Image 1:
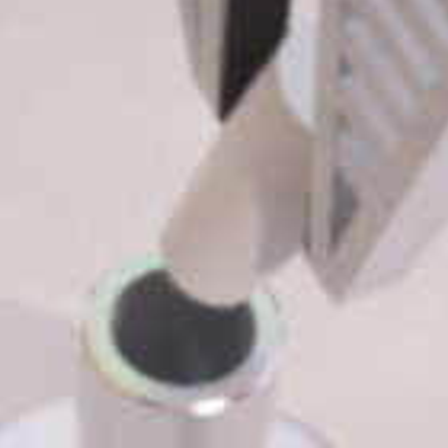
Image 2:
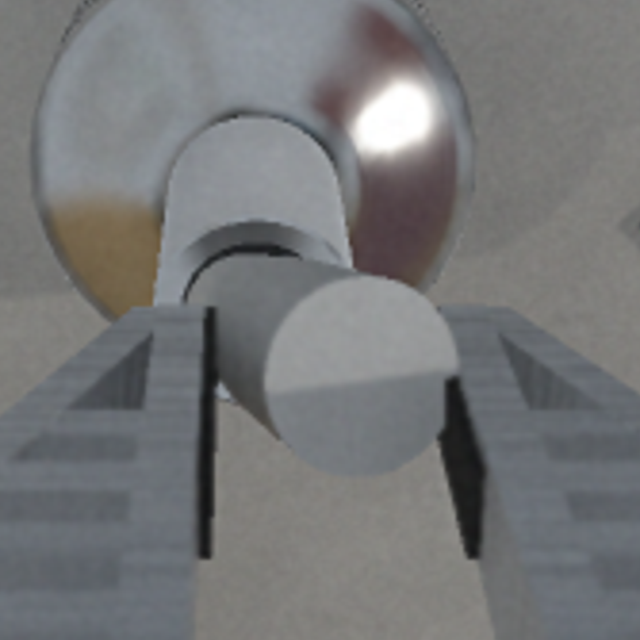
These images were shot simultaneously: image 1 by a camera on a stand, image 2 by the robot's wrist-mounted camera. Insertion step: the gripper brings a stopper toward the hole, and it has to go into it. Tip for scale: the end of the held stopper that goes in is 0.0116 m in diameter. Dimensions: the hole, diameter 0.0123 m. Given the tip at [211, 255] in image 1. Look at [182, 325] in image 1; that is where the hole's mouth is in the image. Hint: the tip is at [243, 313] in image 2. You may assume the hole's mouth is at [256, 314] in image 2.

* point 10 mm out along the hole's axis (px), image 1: [189, 252]
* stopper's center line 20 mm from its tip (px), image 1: [307, 137]
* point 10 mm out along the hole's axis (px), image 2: [257, 363]
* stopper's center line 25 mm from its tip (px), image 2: [343, 367]
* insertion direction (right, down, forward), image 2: [0.00, -0.34, 0.94]
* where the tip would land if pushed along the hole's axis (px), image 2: [243, 282]
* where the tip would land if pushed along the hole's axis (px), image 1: [206, 305]
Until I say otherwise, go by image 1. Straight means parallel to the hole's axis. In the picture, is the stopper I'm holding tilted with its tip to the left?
Yes
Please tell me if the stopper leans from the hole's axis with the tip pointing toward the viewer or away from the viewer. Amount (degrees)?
away, 6°
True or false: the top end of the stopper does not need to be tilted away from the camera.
False
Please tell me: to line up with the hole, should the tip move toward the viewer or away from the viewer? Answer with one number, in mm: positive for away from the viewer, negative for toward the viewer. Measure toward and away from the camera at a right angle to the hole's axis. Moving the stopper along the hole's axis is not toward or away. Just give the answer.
-2.4
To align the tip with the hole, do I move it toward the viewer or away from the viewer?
toward
